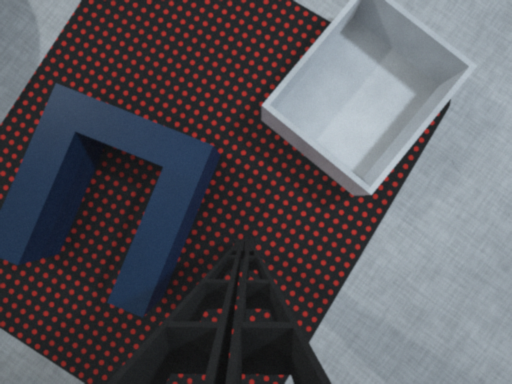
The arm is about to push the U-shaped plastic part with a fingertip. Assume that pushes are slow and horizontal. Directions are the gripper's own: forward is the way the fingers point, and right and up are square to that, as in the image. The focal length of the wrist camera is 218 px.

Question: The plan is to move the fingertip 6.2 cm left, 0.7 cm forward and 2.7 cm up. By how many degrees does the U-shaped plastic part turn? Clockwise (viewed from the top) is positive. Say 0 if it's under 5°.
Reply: 0

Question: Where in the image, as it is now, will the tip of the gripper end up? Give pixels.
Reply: (165, 207)

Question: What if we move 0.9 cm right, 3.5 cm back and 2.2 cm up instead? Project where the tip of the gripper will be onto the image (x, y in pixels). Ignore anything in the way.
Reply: (255, 235)

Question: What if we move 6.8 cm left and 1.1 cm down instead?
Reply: (158, 256)
